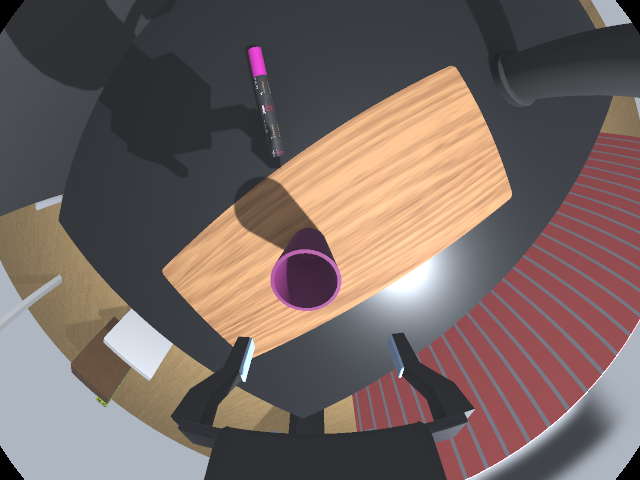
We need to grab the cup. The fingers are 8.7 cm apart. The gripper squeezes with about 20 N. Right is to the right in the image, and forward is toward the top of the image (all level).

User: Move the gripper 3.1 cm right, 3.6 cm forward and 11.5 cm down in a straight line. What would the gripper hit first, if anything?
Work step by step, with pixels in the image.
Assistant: Path of the gripper's tip: (321, 343) to (350, 232)
Height above the table: 17.2 cm to 5.7 cm
After 8.3 cm, a finger hits the cup at (291, 256).
Answer: The cup
